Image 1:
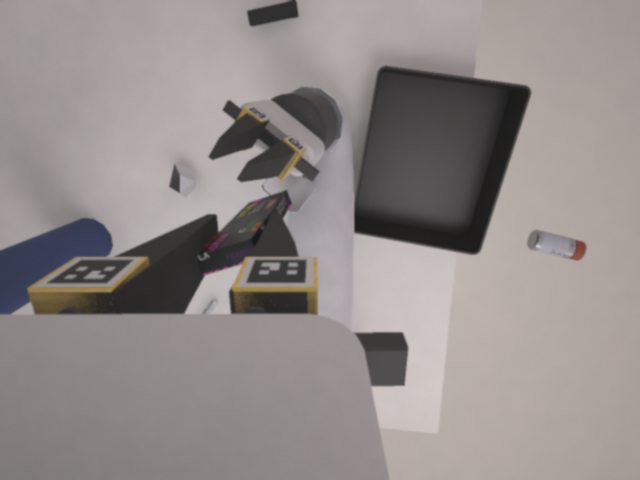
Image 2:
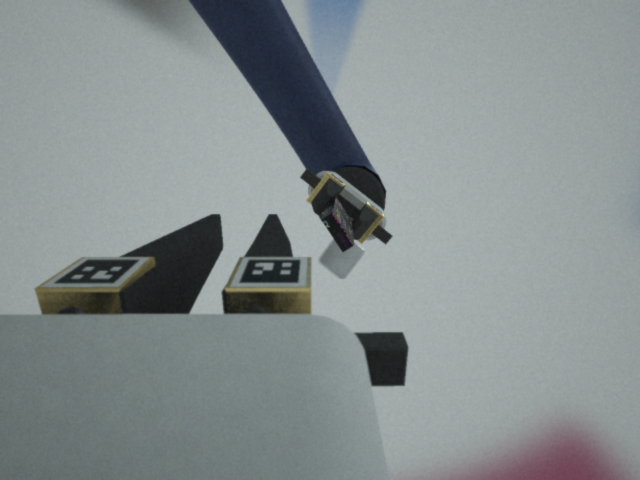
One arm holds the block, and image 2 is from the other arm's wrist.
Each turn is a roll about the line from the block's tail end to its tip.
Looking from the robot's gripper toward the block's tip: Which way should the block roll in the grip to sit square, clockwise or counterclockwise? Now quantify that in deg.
20 degrees clockwise
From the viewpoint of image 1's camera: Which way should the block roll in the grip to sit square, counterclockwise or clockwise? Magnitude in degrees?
20 degrees clockwise
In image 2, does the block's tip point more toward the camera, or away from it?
toward
